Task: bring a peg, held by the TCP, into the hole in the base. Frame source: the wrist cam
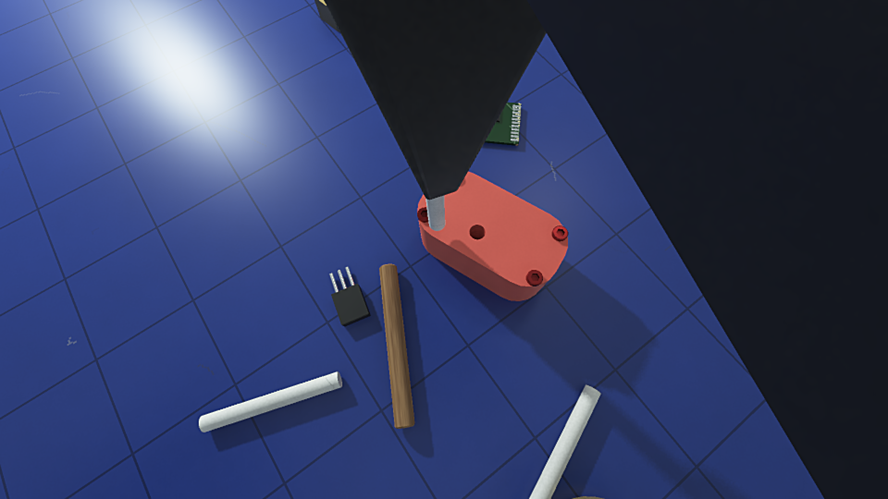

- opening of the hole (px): (477, 232)
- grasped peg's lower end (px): (437, 223)
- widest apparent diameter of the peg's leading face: 16 px
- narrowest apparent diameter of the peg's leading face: 15 px
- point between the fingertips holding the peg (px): (433, 174)
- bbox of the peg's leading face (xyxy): [429, 216, 445, 230]
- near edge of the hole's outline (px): (476, 239)
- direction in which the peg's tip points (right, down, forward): [0.02, 0.37, 0.93]
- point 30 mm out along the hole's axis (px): (484, 193)

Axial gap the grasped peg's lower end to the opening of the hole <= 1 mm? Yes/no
no
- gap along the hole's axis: 5.3 mm
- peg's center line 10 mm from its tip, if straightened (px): (436, 211)
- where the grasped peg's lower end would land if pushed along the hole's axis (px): (437, 229)
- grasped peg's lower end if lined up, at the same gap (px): (478, 226)

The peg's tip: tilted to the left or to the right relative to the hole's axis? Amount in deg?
1° right

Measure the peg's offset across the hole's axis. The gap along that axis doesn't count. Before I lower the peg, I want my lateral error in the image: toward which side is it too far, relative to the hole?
The left.

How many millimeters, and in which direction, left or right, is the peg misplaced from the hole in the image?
14.9 mm, left
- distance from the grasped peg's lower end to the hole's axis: 14.9 mm
